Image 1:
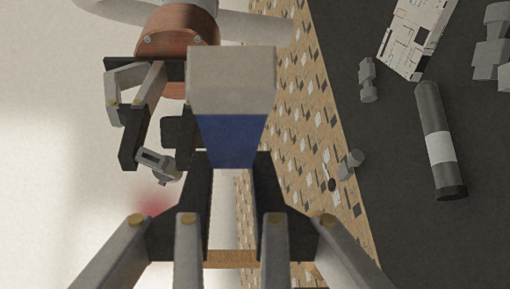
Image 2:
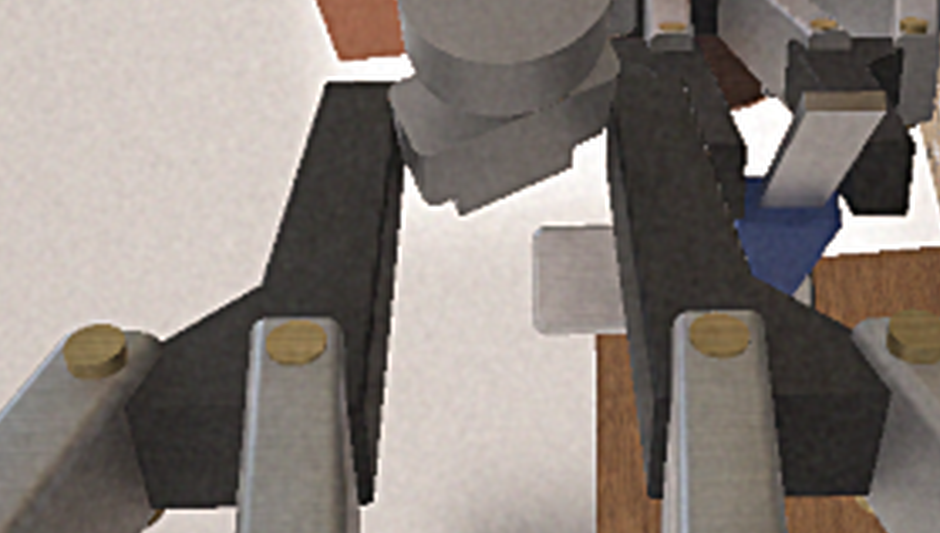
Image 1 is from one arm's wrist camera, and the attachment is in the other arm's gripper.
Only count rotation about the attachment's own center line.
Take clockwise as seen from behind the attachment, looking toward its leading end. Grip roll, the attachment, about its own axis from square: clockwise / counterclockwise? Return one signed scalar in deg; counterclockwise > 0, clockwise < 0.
+24
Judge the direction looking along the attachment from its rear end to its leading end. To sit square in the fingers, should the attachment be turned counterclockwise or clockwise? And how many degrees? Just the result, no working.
Clockwise, 24°
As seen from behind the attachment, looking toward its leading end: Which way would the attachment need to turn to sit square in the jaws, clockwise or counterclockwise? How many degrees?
Clockwise, 24°
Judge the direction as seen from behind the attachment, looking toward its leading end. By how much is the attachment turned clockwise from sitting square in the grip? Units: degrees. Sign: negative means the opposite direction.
-24
